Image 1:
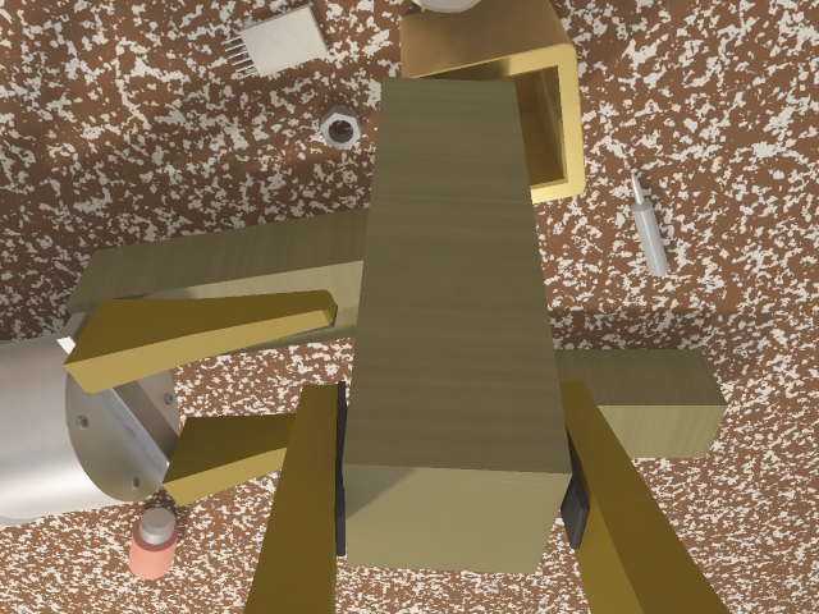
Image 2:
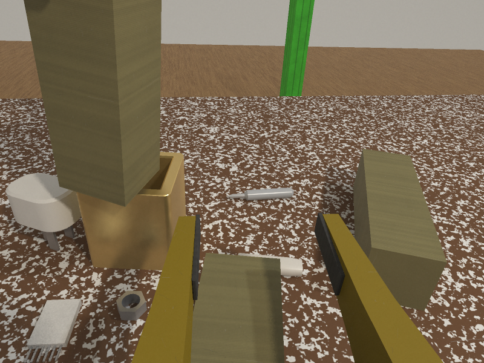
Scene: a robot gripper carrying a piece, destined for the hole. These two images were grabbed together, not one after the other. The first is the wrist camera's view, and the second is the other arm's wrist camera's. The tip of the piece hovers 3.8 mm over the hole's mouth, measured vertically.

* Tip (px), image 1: (444, 136)
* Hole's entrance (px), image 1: (498, 140)
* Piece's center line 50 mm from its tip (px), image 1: (445, 252)
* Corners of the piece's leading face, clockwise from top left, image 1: (382, 76), (514, 82), (498, 190), (381, 184)
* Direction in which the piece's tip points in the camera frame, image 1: [0.03, -0.72, 0.70]
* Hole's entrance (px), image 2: (134, 169)
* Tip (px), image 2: (112, 177)
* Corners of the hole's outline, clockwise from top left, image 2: (113, 153), (172, 156), (159, 188), (90, 185)
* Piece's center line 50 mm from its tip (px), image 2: (105, 85)
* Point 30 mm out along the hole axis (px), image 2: (128, 119)
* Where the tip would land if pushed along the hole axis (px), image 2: (113, 183)
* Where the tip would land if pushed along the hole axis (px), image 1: (443, 130)

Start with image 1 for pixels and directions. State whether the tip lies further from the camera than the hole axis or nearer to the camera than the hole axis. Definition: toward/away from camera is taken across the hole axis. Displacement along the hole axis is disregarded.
Nearer

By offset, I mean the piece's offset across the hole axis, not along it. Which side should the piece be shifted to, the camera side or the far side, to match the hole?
The far side, 7.0 mm.

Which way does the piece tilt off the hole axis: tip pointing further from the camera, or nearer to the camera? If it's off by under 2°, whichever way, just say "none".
Nearer

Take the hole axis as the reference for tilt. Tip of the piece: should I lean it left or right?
Left.

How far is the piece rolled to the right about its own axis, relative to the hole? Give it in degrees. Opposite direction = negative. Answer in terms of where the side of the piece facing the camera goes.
15

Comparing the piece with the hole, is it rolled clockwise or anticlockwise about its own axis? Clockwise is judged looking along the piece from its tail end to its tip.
Clockwise

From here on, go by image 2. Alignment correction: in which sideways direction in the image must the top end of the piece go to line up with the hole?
Left
